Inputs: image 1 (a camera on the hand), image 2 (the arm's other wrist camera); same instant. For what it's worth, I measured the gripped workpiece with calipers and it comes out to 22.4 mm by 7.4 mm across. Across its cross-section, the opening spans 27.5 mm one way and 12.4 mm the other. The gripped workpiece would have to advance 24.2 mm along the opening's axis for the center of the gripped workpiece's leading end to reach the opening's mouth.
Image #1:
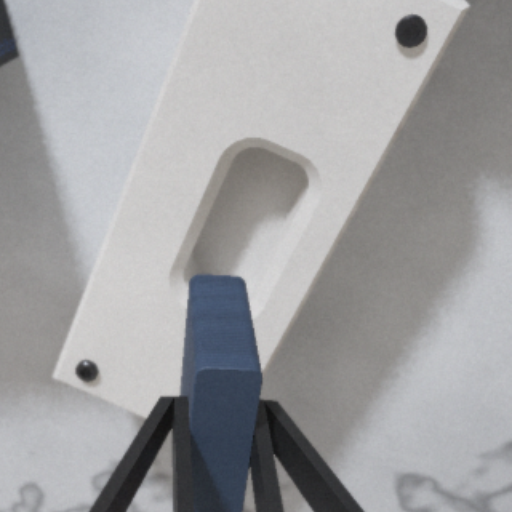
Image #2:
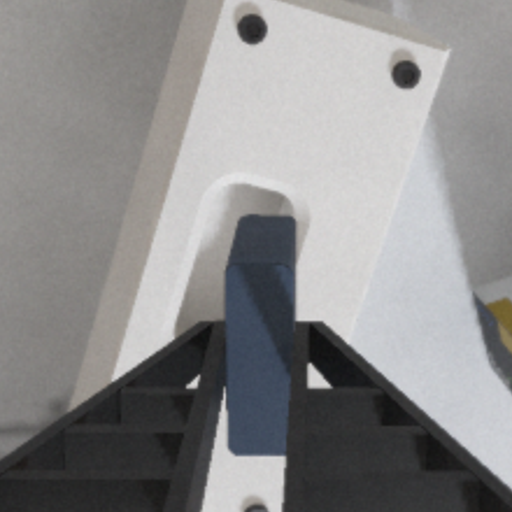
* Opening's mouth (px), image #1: (241, 236)
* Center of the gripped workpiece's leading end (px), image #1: (210, 346)
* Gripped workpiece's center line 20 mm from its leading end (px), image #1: (220, 445)
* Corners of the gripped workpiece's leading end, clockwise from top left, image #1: (189, 273), (247, 275), (229, 412), (178, 410)
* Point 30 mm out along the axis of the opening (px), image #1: (215, 329)
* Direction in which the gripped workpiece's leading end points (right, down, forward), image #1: [0.00, -0.54, 0.84]
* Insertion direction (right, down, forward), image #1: [0.20, -0.48, 0.86]
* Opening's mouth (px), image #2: (235, 278)
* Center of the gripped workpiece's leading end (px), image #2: (267, 300)
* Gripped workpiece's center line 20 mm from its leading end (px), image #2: (259, 361)
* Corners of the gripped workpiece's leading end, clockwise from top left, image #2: (237, 214), (297, 214), (296, 384), (239, 383)
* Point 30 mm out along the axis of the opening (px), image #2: (268, 365)
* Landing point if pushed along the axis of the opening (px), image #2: (241, 238)
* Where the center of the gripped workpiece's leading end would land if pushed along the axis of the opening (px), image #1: (232, 270)
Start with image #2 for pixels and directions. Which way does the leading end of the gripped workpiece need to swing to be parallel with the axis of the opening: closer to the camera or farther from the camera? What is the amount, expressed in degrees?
Closer, 7 deg
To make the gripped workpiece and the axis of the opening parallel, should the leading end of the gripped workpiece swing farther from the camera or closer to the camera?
Closer
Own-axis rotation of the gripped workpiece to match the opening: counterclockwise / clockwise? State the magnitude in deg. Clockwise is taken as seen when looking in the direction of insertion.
Clockwise, 17 deg
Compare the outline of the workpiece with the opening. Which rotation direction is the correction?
Clockwise
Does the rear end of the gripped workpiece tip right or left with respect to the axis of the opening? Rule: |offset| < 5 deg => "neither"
Left
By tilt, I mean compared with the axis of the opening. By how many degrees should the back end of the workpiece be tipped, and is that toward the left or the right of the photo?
10°, toward the right.
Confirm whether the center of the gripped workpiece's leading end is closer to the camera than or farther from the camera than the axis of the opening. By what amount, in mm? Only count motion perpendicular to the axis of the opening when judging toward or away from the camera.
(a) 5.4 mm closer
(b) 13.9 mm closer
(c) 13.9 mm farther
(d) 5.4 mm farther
a
